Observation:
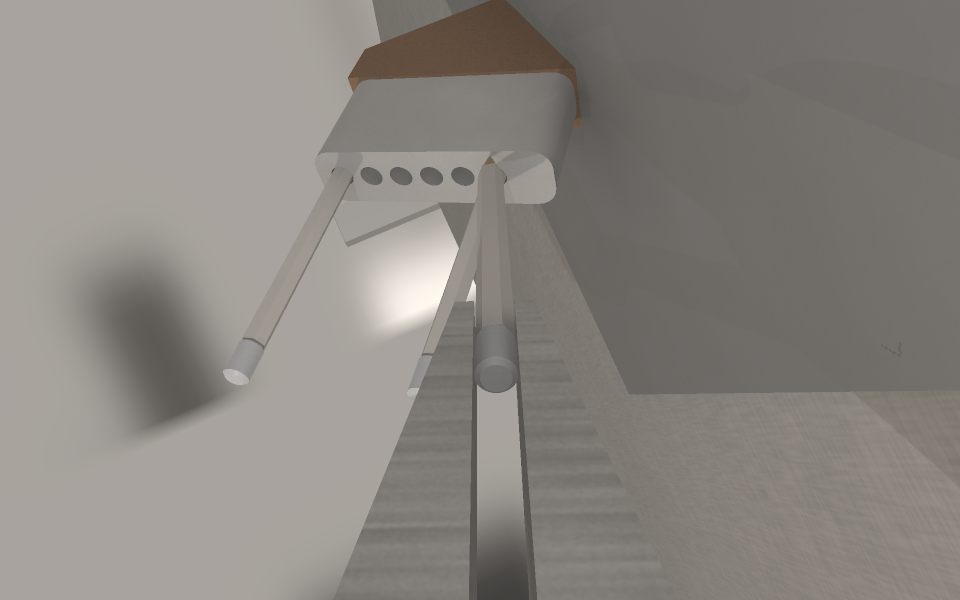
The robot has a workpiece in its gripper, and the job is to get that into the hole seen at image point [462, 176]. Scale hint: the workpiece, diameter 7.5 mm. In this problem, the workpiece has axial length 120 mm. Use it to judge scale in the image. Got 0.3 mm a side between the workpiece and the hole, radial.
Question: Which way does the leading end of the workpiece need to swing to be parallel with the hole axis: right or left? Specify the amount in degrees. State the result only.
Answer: right, 6°
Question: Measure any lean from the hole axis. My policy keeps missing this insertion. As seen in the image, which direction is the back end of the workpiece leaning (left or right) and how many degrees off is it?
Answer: Right, 6 degrees
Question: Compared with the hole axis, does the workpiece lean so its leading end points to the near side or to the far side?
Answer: far side
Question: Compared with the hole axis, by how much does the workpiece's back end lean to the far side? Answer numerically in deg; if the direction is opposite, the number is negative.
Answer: -26
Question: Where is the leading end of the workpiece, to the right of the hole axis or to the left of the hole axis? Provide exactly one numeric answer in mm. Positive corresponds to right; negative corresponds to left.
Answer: 5.9
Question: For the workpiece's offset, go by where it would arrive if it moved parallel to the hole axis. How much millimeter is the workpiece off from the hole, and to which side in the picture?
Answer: 5.9 mm to the right
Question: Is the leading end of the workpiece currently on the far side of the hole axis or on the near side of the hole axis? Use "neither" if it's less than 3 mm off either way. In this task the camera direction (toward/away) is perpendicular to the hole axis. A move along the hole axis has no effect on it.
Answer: near side
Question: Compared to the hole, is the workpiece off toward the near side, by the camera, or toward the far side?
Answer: Toward the near side, 12.4 mm.
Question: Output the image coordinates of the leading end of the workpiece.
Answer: [489, 156]
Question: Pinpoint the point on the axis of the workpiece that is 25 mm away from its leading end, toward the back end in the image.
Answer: [490, 184]
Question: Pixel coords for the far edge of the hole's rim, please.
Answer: [460, 184]
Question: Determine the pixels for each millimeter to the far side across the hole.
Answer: 2.2
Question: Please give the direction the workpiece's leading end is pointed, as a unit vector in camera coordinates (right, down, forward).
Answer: [0.00, -0.49, 0.87]
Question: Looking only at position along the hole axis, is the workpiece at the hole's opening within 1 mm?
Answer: yes
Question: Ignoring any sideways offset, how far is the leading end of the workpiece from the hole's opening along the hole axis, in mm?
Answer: 0.3 mm
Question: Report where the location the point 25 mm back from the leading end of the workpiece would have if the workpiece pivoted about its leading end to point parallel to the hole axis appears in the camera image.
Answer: [470, 211]
